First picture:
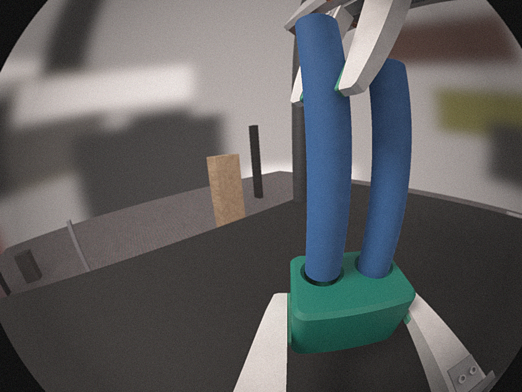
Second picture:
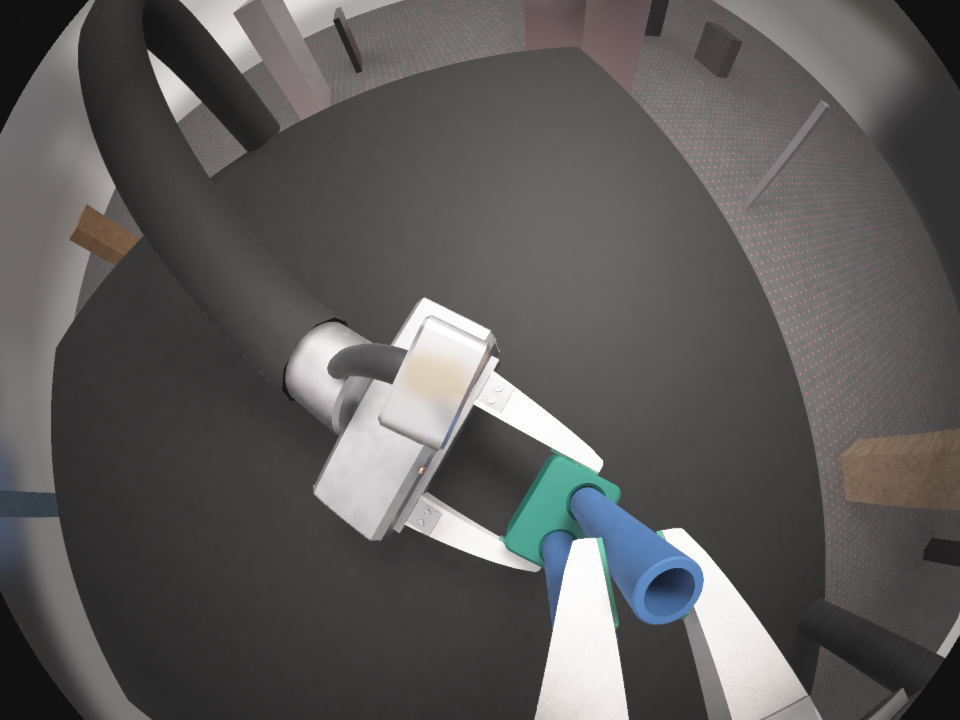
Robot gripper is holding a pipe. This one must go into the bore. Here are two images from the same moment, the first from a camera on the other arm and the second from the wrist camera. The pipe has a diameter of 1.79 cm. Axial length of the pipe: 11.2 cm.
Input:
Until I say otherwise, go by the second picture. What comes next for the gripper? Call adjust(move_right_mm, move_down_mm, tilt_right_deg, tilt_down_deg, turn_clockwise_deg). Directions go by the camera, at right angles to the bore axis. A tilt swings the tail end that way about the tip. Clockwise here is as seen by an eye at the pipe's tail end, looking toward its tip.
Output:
adjust(0.0, -0.1, 0, 0, 0)
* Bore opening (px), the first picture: (322, 270)
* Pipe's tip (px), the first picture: (322, 269)
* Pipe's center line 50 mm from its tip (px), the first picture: (329, 167)
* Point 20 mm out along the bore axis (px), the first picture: (325, 237)
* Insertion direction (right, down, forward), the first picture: [0.07, 0.95, 0.31]
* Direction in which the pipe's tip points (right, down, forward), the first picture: [0.07, 0.95, 0.31]
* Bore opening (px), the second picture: (586, 503)
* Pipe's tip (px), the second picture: (586, 503)
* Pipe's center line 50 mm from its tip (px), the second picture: (608, 527)
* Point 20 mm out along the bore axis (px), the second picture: (593, 510)
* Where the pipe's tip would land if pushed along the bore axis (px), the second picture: (586, 503)
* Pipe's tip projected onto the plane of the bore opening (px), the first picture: (322, 270)
